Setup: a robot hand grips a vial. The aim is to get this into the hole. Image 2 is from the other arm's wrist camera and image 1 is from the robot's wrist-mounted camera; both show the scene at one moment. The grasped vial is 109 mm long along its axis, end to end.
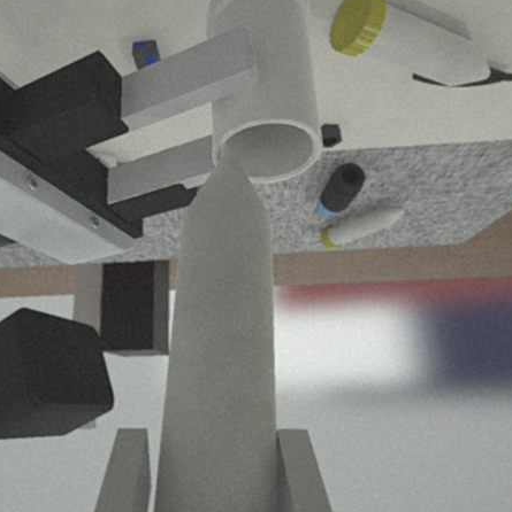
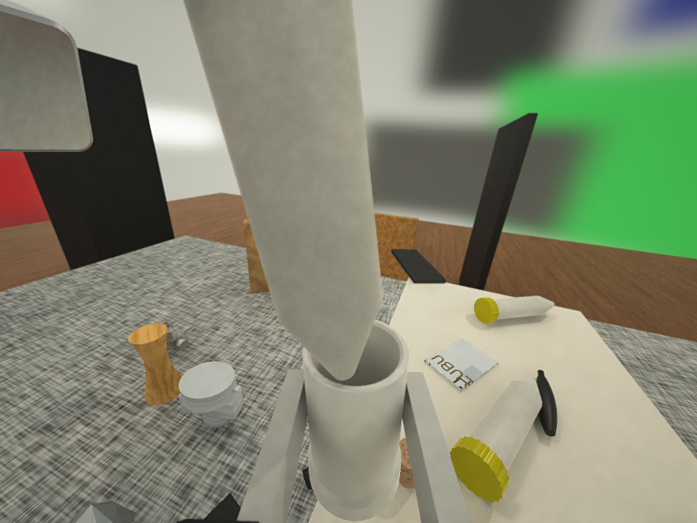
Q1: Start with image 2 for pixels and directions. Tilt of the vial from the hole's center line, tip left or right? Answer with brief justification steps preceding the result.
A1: Tip at [343, 371]
50 mm back along its center line: [306, 181]
If it were straight, that would be at [341, 179]
The difference has a component of 34.6 px left
At about 5.06 px/mm, that's 34.6 / 5.06 = 6.8 mm
Its back end leans asin(6.8 / 50) = 8° that way, so its tip points right
Answer: right
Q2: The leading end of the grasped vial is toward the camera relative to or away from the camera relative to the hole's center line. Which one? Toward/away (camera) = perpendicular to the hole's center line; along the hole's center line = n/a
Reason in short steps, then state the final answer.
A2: Image 2: tip at [343, 371], hole at [355, 346]
Image 1: tip at [229, 162], hole at [266, 155]
Let g be the gap along the axis, d the offset away from image 2's camera, and s the offset to the right in image 2
s ≈ -3.4 mm
In image 2 it looks -6.4 mm out along the axis: 0.75 g + 0.66 d + 0.02 s = -6.4
In image 1 it looks -11.5 mm across the axis (right is positive): 0.96 d + 0.26 s = -11.5
Solving: g = 1.3 mm, d = -11.1 mm
Answer: toward
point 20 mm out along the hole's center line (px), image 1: [270, 214]
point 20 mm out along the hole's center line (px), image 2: [355, 290]
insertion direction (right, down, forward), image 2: [0.00, 0.92, 0.39]
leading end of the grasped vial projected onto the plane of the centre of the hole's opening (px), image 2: [343, 374]
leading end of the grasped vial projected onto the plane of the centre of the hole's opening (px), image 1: [228, 158]
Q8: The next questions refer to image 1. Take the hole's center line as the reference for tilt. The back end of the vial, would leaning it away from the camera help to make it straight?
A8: Yes
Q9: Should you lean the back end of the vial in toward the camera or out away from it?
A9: away
